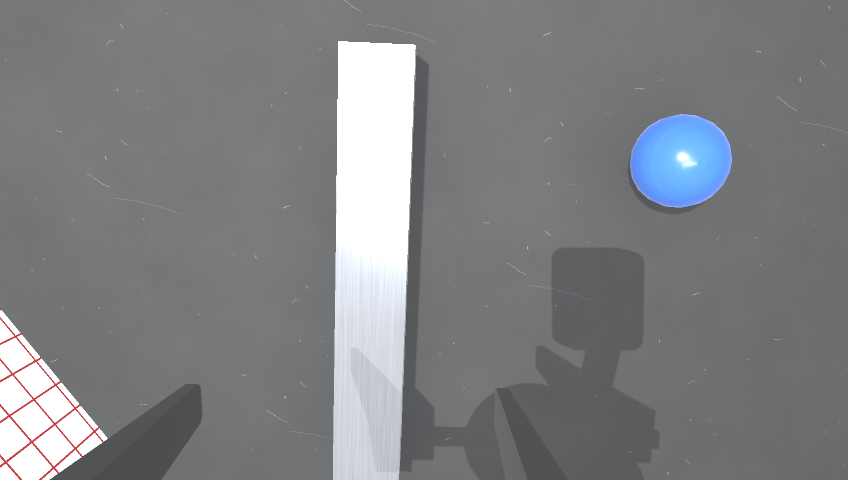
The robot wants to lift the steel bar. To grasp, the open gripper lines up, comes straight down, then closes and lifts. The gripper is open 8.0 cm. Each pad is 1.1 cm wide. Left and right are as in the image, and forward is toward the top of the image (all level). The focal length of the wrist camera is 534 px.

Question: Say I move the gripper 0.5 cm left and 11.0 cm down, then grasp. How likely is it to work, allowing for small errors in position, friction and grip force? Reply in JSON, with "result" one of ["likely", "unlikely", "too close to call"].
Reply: {"result": "unlikely"}

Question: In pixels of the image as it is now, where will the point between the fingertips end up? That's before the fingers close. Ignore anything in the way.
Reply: (370, 290)

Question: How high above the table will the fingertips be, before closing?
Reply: 3.2 cm

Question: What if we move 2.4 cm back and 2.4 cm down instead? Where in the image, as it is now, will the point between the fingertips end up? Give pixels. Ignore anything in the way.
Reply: (360, 434)

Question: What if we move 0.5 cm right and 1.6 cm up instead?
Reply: (357, 434)

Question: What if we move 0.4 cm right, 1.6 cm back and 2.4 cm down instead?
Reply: (371, 410)

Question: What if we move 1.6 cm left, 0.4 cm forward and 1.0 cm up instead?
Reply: (279, 406)

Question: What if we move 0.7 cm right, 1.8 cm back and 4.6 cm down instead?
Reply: (386, 386)

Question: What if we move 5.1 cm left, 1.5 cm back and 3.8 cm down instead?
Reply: (218, 389)

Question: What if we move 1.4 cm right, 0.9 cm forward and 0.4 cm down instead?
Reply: (398, 366)
